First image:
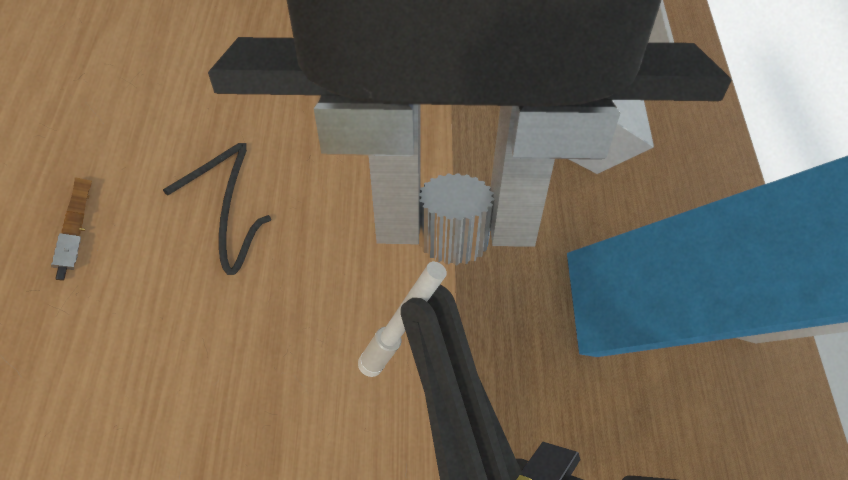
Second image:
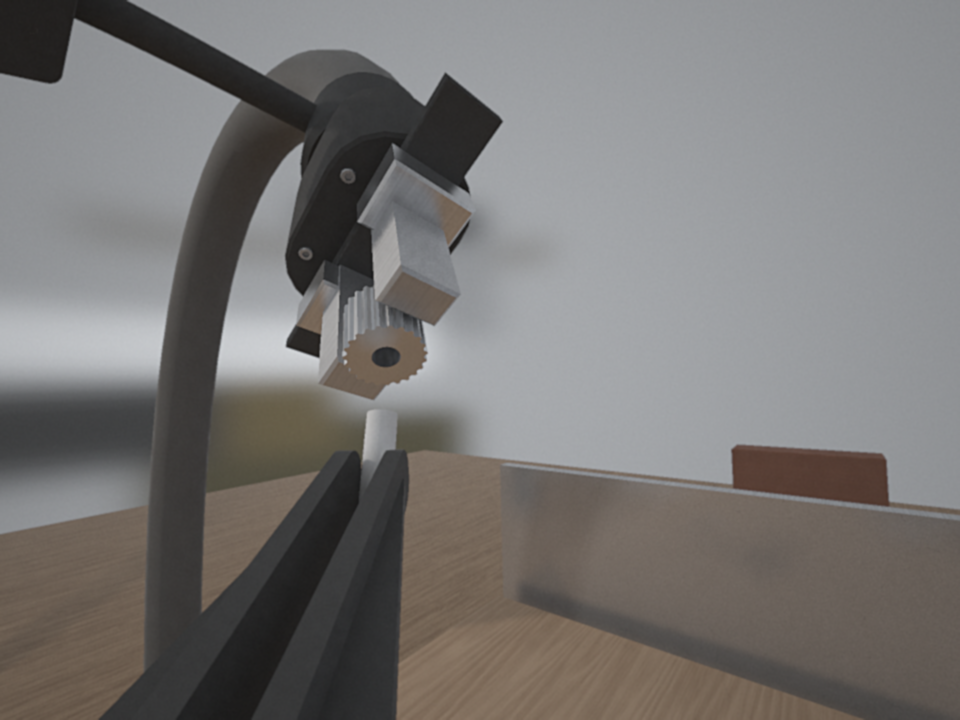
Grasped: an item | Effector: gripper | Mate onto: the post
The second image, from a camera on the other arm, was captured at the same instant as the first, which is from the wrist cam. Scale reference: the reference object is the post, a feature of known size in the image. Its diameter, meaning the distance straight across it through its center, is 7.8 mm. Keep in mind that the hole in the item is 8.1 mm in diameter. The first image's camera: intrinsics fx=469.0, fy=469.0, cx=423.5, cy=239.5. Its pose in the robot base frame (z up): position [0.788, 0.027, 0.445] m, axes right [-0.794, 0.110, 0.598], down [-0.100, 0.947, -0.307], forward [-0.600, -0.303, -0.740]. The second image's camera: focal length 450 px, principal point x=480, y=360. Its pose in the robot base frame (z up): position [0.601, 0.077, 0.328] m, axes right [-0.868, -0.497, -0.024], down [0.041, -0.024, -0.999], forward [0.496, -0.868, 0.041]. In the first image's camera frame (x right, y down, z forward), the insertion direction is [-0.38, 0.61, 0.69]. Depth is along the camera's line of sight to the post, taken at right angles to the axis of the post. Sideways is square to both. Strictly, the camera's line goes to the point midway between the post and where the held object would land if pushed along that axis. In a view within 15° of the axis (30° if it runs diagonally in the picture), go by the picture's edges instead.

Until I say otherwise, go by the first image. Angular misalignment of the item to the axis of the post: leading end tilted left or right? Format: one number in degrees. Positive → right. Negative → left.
+22
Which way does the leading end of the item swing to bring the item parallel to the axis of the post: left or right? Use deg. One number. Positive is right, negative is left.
-22
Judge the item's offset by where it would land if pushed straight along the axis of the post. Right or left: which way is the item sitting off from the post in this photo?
left
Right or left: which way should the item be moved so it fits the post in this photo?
right
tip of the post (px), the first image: x=436, y=270
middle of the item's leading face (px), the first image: x=453, y=240
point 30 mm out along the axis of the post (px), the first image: x=474, y=216
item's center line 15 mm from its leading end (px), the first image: x=455, y=205
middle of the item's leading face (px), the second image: x=386, y=357
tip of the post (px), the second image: x=382, y=413
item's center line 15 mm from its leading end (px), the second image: x=383, y=322
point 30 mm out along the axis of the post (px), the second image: x=390, y=314
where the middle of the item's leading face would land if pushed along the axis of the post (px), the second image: x=381, y=415
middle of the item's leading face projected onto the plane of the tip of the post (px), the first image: x=433, y=268
